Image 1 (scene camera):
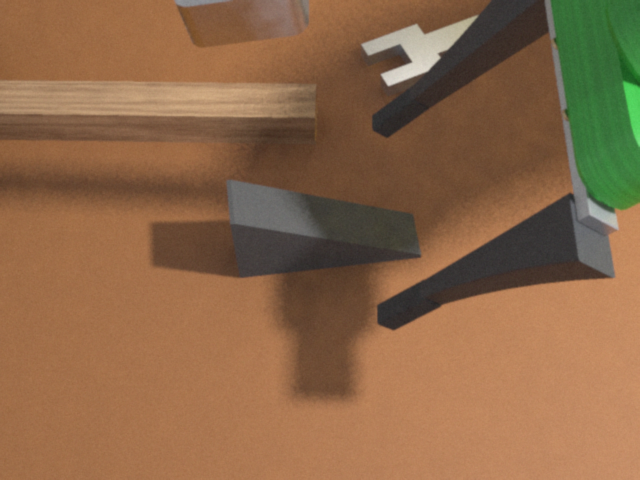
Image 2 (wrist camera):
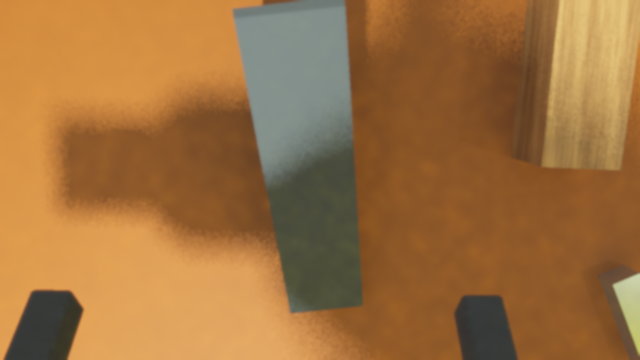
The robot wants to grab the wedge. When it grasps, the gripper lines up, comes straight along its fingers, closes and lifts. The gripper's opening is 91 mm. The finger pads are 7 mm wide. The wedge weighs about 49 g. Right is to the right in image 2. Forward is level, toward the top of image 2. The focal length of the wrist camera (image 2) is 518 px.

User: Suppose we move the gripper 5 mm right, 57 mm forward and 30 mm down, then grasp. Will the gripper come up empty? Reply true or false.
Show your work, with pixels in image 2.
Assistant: Open fingertips: (132, 65) and (455, 71)
Their height above the table: 12 mm
Way in: clear.
The fingers overlap it by 30 mm from their tips.
Width at the pads: 25 mm
Once gripped, the pads press on it head-on.
Weight: about 49 g
Center of mass: (306, 137)
The pads can hold that.
Answer: false

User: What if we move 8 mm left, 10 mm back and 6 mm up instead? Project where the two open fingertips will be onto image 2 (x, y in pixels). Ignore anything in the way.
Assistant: (38, 351) and (429, 355)

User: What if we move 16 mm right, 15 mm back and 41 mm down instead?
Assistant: (188, 295) and (468, 298)
